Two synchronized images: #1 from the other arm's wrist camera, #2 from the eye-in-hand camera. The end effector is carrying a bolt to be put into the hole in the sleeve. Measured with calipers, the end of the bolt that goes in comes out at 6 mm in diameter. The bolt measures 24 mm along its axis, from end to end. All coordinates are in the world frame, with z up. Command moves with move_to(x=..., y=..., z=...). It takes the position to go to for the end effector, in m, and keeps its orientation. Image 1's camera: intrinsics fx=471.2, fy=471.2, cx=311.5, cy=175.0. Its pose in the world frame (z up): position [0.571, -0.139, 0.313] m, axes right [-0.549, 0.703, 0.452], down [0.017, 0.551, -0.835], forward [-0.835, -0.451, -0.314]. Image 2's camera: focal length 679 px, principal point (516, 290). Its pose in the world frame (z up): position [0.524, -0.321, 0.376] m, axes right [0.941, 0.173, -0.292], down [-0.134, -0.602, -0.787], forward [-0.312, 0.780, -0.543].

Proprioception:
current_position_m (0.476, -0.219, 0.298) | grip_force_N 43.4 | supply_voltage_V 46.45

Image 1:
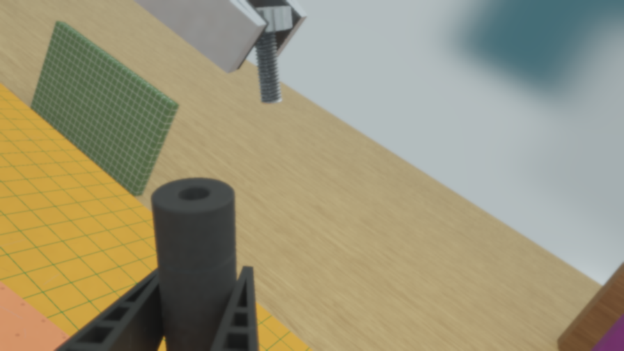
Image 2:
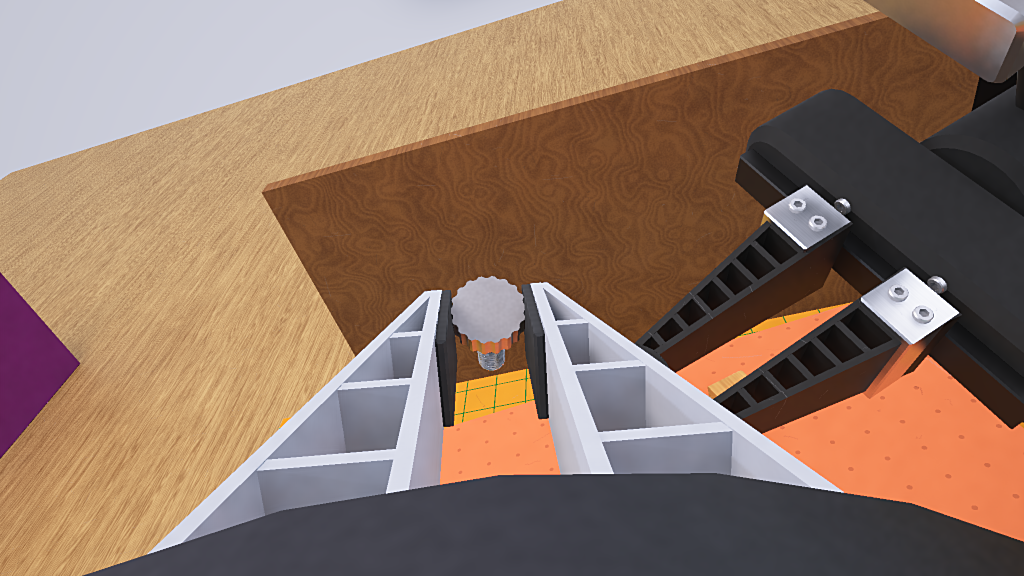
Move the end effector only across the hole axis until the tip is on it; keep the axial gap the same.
move_to(x=0.507, y=-0.212, z=0.291)
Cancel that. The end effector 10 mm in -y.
move_to(x=0.476, y=-0.229, z=0.298)
